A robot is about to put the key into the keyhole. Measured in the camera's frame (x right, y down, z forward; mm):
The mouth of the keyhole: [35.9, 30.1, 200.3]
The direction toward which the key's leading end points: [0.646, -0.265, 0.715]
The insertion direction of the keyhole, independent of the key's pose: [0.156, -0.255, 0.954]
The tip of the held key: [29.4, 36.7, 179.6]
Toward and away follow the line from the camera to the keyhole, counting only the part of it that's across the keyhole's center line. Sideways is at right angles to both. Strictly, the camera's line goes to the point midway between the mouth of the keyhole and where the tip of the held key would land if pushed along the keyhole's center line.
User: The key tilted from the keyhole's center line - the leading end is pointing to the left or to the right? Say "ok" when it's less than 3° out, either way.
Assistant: Right

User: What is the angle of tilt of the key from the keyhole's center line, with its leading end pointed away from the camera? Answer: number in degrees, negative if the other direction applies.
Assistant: -3

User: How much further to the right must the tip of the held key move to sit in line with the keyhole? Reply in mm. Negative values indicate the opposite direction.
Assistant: 3.1

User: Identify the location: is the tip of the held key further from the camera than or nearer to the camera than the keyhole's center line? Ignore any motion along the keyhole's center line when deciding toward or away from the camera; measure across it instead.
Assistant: Further
